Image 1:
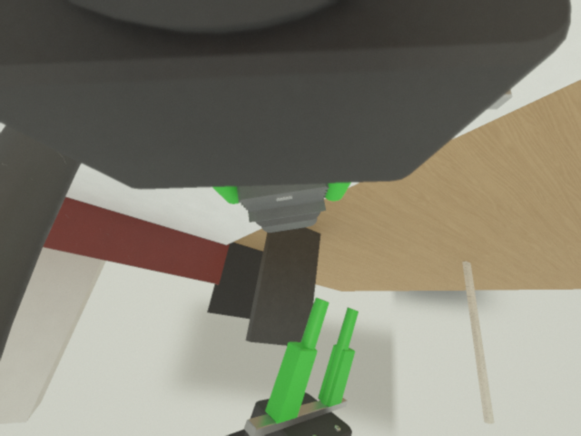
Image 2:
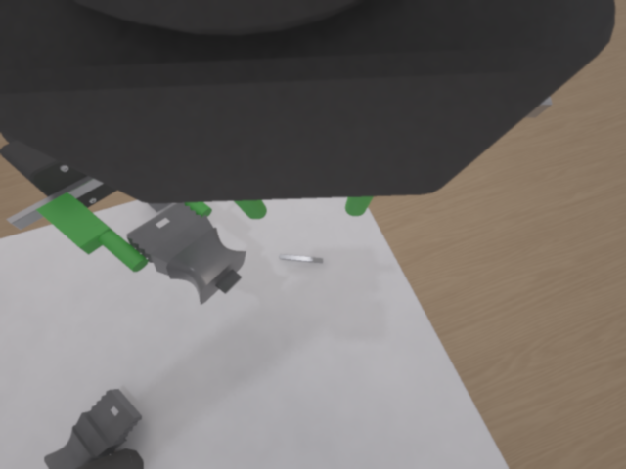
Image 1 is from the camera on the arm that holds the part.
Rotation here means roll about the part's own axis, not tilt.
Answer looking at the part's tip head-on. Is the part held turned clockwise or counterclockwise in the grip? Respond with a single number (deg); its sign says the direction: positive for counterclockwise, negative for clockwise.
-7
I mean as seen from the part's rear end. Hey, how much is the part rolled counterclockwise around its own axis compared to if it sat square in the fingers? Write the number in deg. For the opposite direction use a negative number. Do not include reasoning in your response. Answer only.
7
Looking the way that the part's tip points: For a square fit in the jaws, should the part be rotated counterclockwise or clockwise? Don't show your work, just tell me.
Clockwise
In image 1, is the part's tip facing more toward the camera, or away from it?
Away
